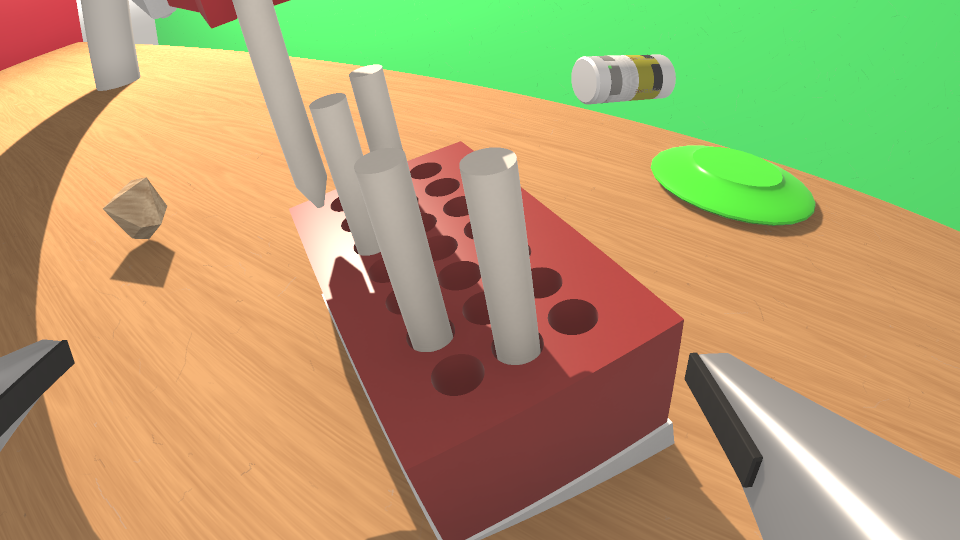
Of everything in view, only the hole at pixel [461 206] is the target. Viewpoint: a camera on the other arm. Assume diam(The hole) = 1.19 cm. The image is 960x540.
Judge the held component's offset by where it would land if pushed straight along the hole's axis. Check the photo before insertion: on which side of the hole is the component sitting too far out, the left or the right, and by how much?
The left, 42.1 mm
